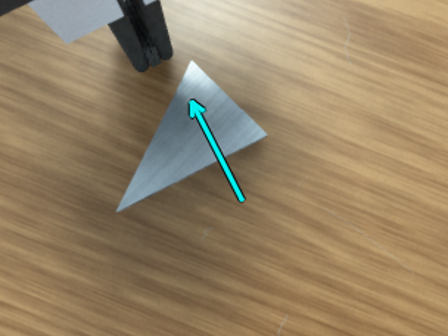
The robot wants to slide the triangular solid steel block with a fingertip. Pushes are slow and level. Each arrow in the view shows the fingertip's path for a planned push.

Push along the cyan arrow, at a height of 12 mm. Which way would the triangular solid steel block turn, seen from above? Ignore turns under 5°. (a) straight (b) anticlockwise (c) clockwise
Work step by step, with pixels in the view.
The push goes from (241, 199) to (192, 102).
In the view, it goes mostly up.
The center of mass is at (192, 137).
The push's line passes right of the center of mass.
Pushing up, right of the center of mass, turns it counterclockwise.
Answer: b
